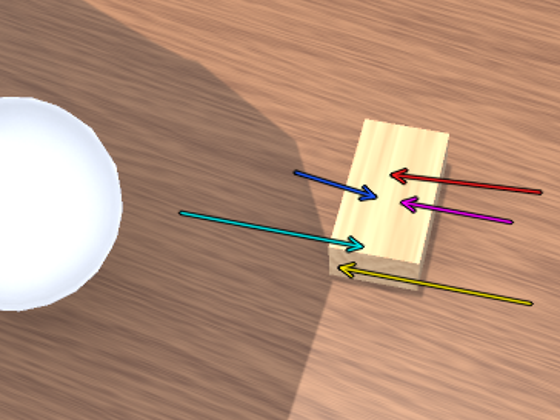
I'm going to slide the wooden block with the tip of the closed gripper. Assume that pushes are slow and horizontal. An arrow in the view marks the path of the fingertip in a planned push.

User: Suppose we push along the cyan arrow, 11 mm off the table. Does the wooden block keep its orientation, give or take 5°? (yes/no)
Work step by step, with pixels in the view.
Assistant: The push goes from [180, 212] to [361, 246].
In the view, it goes mostly right.
The center of mass is at [390, 202]. Projected to the push's height, it's at [390, 195].
The push's line passes below the center of mass.
Pushing right, below the center of mass, turns it counterclockwise.
Answer: no
